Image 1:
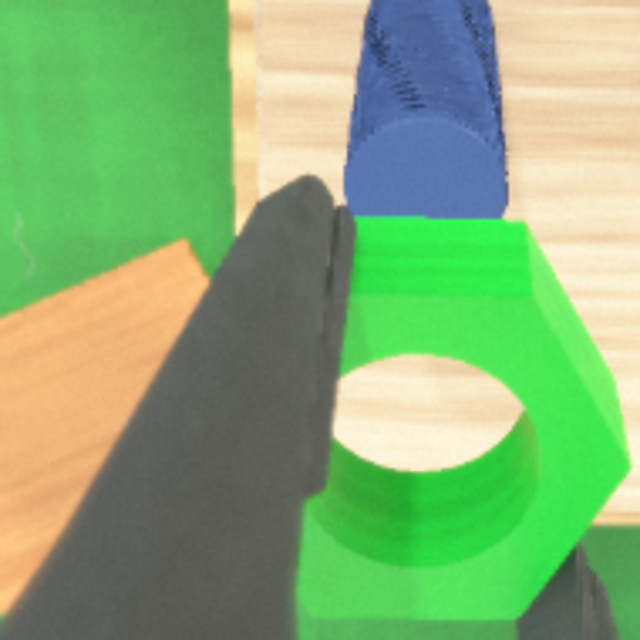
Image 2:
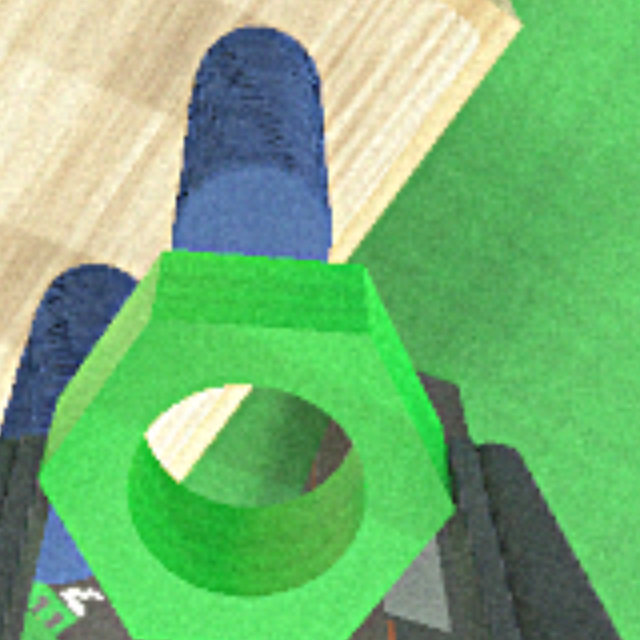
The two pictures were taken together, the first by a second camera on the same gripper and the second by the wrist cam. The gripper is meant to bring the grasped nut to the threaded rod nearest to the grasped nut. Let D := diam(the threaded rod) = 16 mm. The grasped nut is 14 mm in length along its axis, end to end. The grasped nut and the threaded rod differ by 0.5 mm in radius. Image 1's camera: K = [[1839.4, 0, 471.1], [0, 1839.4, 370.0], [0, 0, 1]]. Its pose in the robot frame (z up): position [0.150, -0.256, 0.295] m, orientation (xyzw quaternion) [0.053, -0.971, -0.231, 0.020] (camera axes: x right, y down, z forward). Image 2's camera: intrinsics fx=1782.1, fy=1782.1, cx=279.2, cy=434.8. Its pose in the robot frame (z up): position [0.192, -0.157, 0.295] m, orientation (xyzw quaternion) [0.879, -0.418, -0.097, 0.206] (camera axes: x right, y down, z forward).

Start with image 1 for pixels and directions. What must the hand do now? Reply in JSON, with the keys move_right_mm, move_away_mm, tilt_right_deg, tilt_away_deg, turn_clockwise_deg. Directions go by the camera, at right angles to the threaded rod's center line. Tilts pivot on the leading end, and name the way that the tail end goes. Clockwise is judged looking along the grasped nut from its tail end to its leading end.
{"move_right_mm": 0.2, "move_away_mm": 0.3, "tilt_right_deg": 0, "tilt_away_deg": 0, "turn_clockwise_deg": 0}
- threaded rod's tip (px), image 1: [425, 195]
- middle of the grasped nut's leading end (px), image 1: [419, 374]
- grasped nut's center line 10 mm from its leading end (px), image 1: [418, 439]
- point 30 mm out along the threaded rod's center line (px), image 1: [423, 333]
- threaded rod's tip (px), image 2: [251, 241]
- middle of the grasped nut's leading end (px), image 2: [251, 410]
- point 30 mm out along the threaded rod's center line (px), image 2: [247, 370]
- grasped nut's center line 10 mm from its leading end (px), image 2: [248, 470]
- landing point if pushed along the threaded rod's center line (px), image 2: [255, 241]
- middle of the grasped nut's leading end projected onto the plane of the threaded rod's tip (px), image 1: [423, 192]
